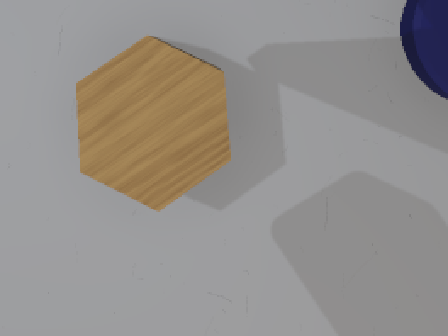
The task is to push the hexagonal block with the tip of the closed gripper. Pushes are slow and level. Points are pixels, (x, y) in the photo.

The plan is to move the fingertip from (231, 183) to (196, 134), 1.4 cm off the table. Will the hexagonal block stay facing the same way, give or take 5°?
No.
